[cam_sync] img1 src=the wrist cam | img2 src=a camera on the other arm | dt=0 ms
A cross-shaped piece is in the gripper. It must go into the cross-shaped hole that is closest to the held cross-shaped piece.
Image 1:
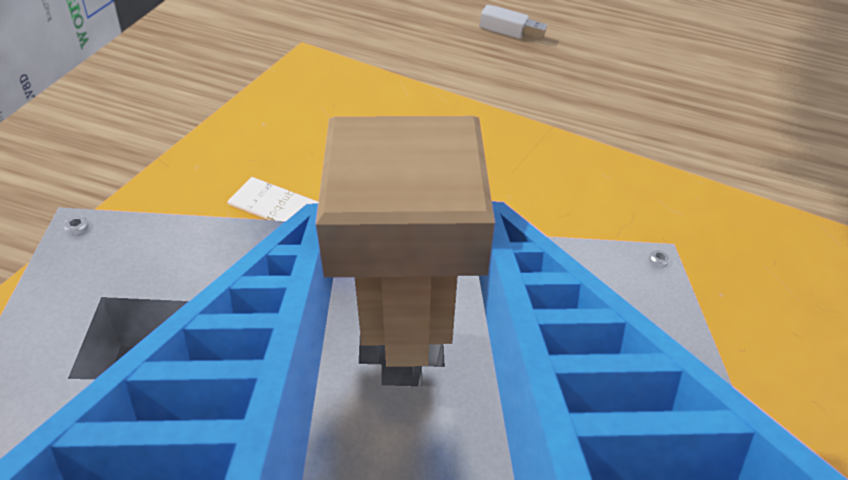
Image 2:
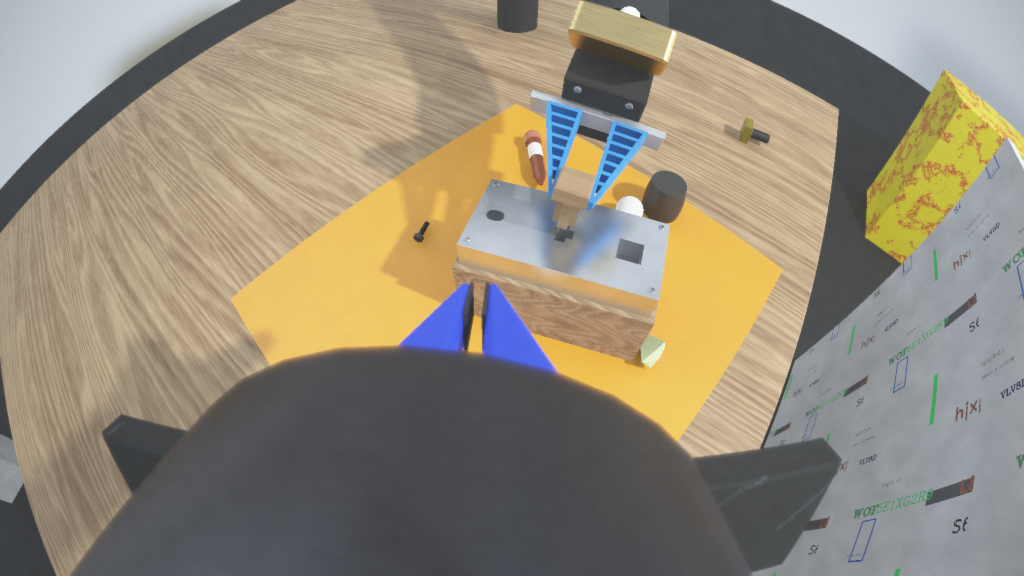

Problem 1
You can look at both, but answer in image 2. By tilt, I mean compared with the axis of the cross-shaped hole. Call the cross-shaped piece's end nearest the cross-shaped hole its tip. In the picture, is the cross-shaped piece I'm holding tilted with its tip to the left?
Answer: Yes
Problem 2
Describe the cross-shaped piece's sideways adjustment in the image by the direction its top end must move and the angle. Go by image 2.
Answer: Left, 6°
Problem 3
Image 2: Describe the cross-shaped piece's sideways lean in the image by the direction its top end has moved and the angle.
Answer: Right, 6°
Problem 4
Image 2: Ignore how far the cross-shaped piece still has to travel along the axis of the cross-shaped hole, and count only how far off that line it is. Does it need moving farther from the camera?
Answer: No.
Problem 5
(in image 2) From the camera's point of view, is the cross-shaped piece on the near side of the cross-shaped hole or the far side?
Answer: The far side.
